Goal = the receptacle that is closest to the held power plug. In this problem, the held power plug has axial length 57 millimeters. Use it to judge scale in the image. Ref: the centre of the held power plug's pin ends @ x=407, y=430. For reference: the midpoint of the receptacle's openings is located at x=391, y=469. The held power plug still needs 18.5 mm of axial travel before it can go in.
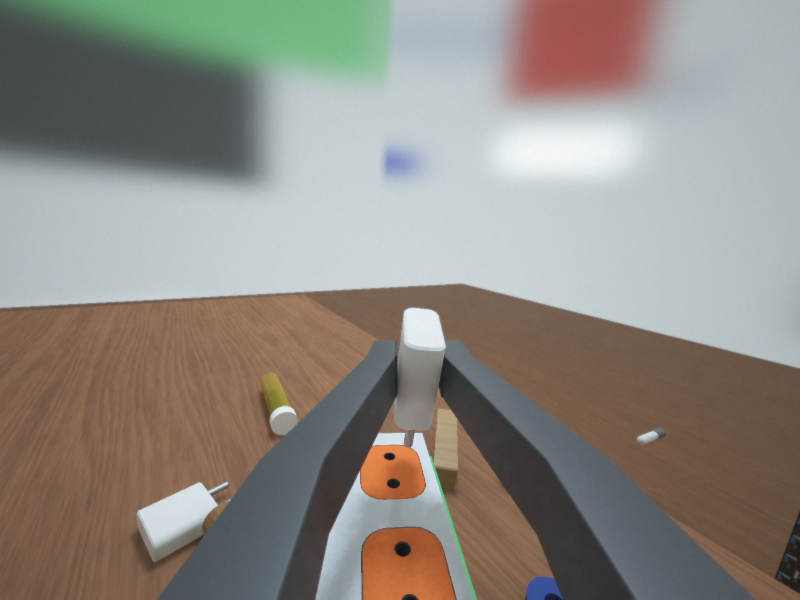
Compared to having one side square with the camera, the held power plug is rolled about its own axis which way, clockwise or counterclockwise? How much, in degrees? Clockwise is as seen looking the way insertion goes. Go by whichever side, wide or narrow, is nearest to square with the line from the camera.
7 degrees counterclockwise
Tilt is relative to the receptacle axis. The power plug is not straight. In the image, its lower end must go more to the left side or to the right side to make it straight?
right
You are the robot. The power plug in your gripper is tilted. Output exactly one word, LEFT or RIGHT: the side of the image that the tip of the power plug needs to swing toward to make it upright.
RIGHT
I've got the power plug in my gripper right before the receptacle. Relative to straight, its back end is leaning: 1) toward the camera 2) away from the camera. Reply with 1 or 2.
1
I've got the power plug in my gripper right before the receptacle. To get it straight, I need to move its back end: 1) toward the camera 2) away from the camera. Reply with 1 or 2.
2
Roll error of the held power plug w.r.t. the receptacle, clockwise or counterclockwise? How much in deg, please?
7 degrees clockwise
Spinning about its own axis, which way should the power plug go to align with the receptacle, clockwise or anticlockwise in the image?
It should go anticlockwise.
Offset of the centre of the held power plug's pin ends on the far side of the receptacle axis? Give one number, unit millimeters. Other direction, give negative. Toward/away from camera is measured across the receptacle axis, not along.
4.9
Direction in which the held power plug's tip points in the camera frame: [-0.11, 0.93, 0.36]
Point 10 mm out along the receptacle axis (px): x=392, y=450
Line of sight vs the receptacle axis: 52 degrees
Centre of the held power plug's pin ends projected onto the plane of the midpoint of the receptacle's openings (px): x=405, y=463
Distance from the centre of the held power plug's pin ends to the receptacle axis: 8.1 mm
